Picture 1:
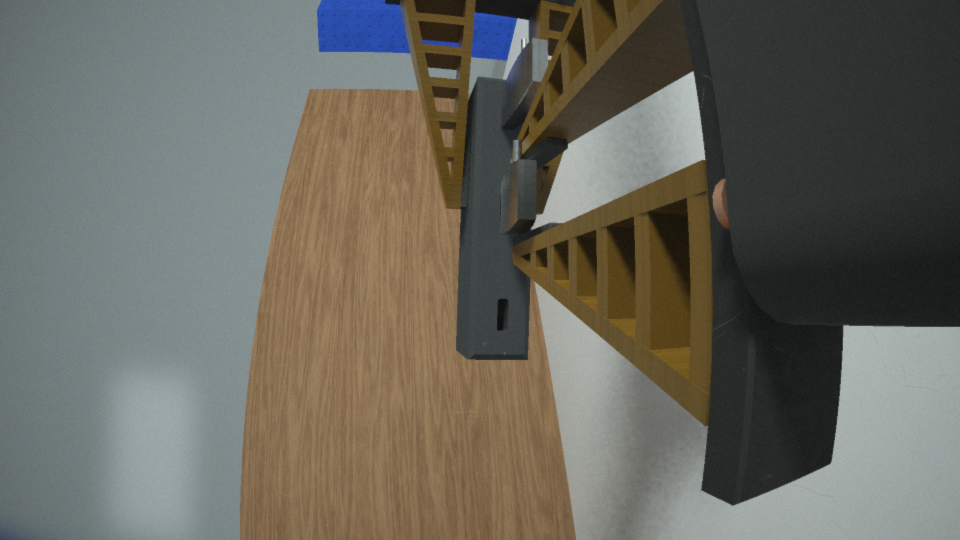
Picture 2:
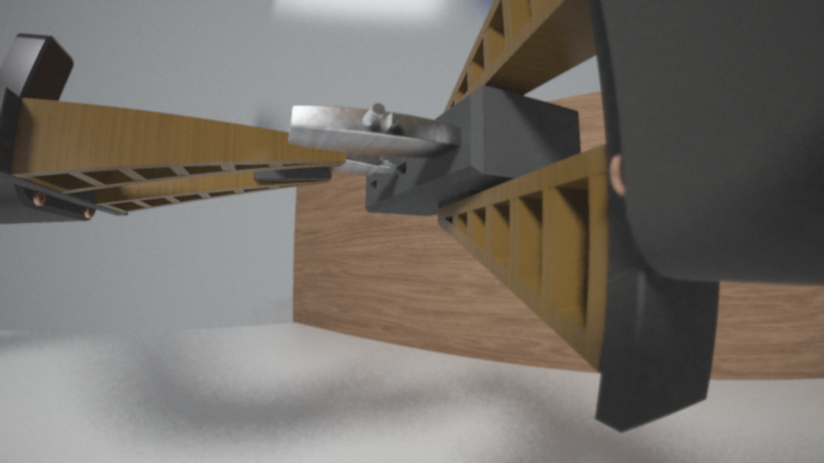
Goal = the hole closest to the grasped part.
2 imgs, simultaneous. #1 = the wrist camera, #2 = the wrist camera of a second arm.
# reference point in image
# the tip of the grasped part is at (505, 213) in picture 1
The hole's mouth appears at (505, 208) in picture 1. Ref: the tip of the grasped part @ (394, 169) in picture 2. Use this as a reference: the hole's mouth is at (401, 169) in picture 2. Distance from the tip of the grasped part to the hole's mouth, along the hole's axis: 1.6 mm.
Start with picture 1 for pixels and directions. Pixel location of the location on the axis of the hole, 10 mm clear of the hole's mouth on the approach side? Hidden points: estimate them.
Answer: (513, 201)

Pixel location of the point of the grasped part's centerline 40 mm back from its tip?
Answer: (525, 190)

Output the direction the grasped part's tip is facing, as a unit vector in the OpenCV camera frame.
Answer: [-0.07, 0.01, 1.00]

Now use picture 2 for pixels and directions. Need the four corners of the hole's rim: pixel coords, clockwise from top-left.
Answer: (396, 167), (406, 161), (406, 172), (395, 178)

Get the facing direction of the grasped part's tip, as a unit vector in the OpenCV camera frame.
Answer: [0.94, 0.16, 0.28]

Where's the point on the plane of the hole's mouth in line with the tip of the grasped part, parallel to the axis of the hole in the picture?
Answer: (399, 169)

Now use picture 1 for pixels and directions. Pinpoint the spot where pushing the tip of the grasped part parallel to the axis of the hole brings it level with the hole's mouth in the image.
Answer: (504, 214)

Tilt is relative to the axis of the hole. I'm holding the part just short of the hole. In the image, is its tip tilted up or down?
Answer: Up

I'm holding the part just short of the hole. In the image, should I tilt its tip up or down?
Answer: Down

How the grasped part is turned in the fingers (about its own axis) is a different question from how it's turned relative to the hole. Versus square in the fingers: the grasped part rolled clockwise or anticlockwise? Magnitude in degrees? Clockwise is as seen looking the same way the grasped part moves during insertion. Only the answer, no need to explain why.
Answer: 0°

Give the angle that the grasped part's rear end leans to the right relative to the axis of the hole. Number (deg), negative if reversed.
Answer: -7

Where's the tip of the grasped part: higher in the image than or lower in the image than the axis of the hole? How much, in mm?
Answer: lower, 1.9 mm

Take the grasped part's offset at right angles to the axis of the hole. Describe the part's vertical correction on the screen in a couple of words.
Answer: Move it up

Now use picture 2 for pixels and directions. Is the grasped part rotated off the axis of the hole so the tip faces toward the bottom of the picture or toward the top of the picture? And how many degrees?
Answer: down, 6°

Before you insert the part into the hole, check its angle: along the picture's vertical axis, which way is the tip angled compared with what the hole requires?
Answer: Down
